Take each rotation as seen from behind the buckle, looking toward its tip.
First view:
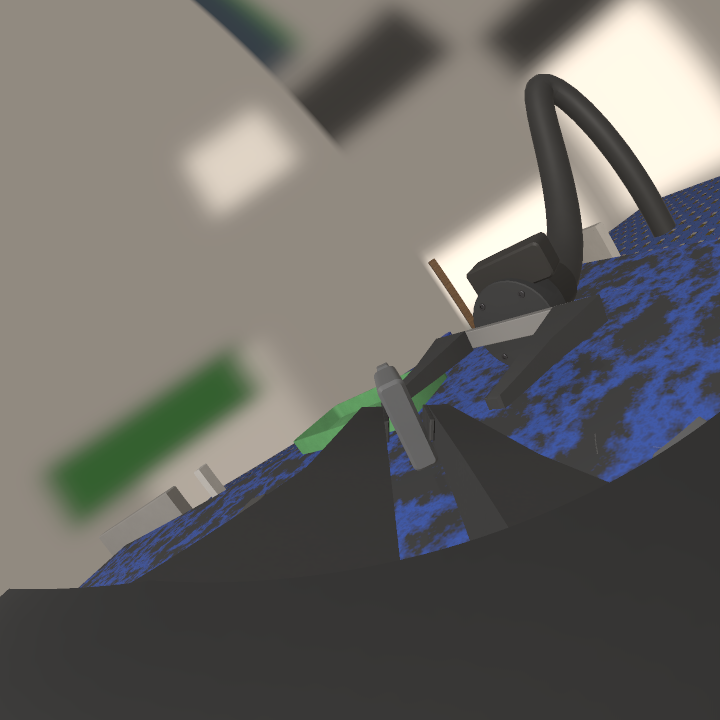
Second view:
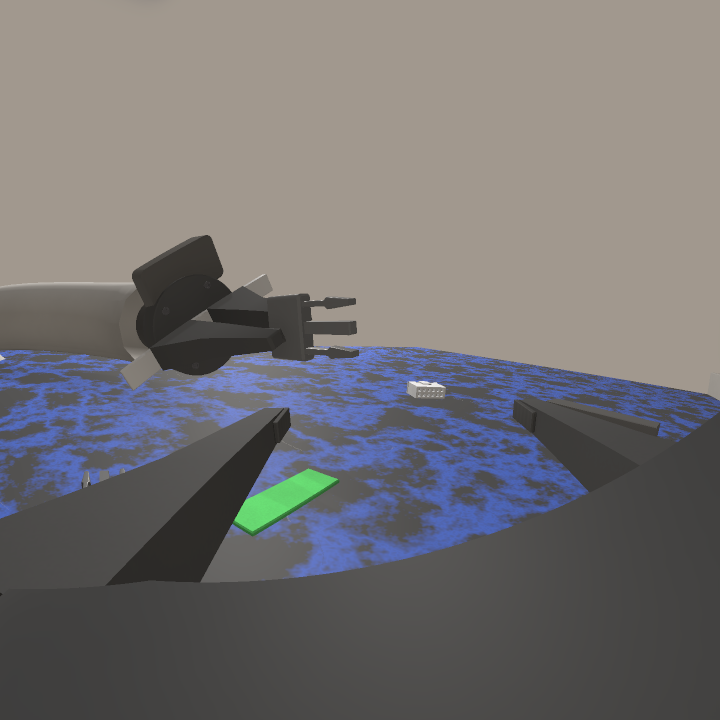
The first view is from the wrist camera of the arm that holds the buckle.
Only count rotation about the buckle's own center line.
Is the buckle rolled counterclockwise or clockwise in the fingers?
counterclockwise
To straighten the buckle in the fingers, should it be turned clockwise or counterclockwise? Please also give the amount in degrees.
clockwise, 24°
